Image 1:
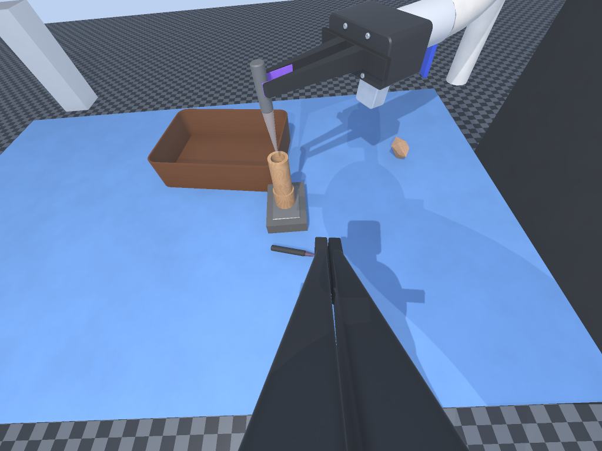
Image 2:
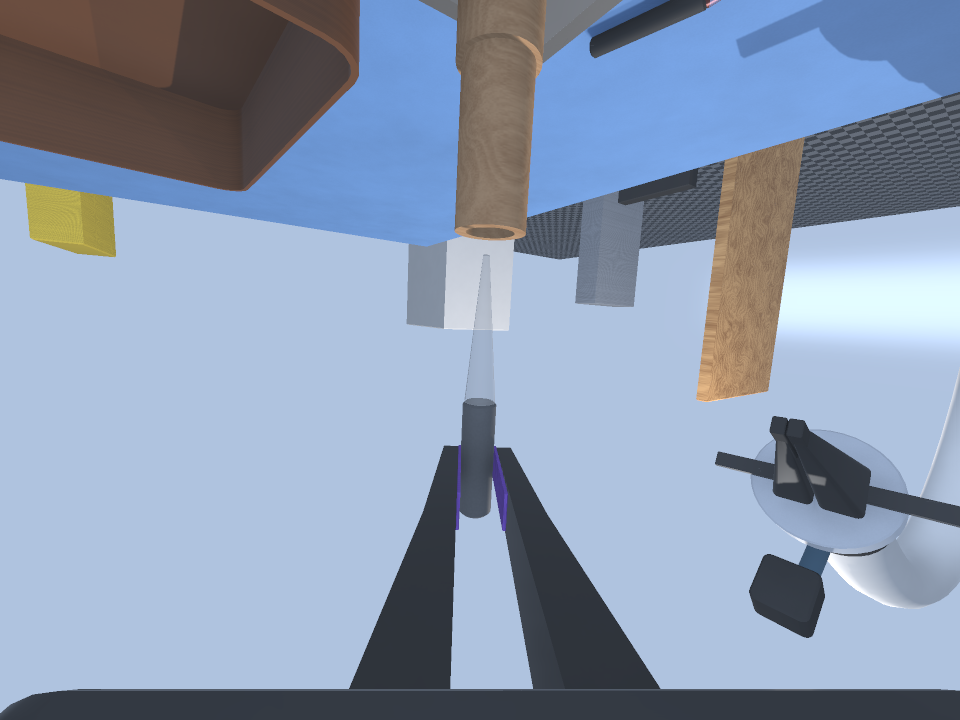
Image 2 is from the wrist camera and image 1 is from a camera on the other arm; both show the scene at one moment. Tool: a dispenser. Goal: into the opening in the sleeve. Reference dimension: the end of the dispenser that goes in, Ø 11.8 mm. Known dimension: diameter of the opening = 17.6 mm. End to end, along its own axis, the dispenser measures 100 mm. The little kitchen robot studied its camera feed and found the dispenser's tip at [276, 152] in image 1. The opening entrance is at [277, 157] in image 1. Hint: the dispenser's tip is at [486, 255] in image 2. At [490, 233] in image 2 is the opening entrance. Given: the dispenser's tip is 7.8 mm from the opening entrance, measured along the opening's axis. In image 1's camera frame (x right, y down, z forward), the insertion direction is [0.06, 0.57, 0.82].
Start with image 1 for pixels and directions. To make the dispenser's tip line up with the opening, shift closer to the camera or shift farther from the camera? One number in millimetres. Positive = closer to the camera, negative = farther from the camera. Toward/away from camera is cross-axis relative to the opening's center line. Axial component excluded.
1.0

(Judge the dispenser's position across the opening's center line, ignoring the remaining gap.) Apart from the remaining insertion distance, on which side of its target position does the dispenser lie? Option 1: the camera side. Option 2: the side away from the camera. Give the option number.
2

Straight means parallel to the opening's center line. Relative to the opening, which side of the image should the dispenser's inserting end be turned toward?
Left

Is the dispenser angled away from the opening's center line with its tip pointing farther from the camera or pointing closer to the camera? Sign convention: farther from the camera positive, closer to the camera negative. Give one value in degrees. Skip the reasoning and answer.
1.2
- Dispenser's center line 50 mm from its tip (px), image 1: [268, 114]
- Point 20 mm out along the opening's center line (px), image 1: [275, 144]
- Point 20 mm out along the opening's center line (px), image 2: [487, 289]
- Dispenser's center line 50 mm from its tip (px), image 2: [480, 390]
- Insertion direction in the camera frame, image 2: [0.05, -0.99, -0.12]
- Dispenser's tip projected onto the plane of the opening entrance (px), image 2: [487, 232]
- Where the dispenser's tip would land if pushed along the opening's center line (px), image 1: [277, 157]

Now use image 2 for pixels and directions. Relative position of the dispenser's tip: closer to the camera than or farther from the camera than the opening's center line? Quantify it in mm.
Closer, 0.4 mm
